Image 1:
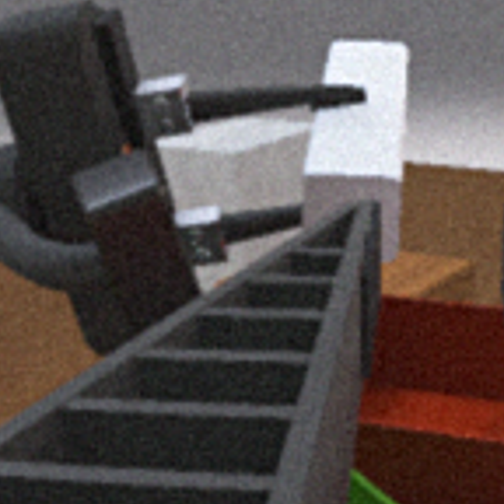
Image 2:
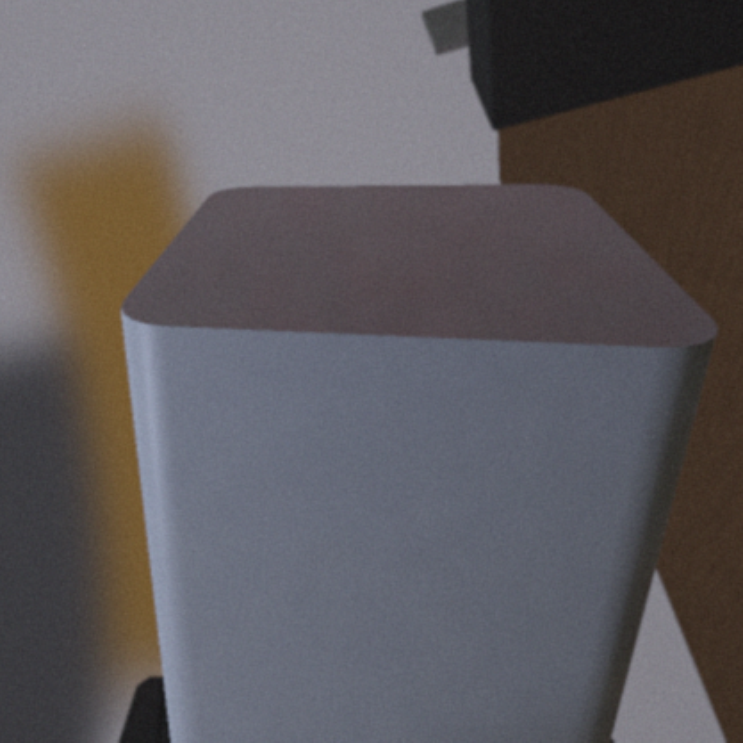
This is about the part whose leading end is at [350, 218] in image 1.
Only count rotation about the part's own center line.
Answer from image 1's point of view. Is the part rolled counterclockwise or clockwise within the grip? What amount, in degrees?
12° clockwise
